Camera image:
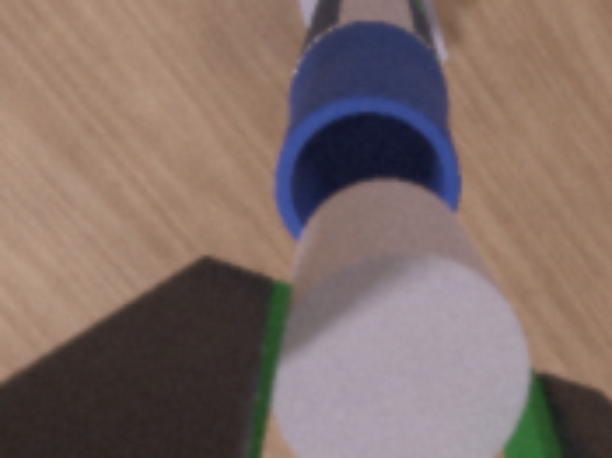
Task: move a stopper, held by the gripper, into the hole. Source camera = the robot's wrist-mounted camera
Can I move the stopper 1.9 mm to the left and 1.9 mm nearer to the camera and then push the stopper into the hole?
Not yet. That move goes the wrong way. Swing the stopper's tail end 2.8° to the left and 3.2° further from the camera, pivoting on its leading end. Move the stopper 1.9 mm to the left and 1.9 mm further from the camera. Then guide it straight in.

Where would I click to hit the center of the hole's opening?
(368, 186)

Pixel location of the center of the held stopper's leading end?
(383, 264)

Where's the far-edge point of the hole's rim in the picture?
(368, 259)

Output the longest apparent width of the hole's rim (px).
156 px

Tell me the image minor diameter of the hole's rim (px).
147 px

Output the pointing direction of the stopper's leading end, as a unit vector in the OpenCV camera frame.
[-0.09, -0.13, 0.99]

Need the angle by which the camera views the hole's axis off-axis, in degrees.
20.8°

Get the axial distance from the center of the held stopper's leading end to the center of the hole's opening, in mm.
29.6 mm

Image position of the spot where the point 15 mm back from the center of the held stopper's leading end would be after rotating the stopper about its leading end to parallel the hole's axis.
(385, 331)

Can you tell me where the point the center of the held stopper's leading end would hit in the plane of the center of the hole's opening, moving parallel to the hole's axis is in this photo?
(381, 173)
